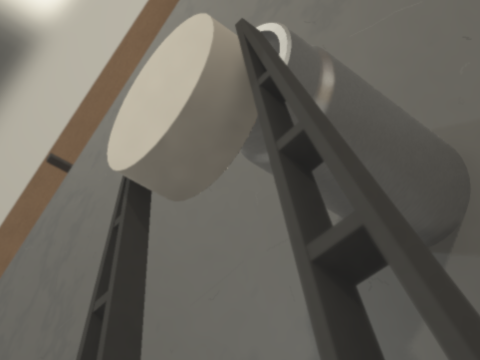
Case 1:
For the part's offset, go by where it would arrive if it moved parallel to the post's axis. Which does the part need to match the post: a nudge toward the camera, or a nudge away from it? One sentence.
It needs a nudge away from the camera.

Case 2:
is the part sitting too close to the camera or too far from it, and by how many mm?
too close to the camera, 17.8 mm

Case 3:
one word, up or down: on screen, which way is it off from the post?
down

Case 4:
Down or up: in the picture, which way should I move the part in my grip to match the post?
up
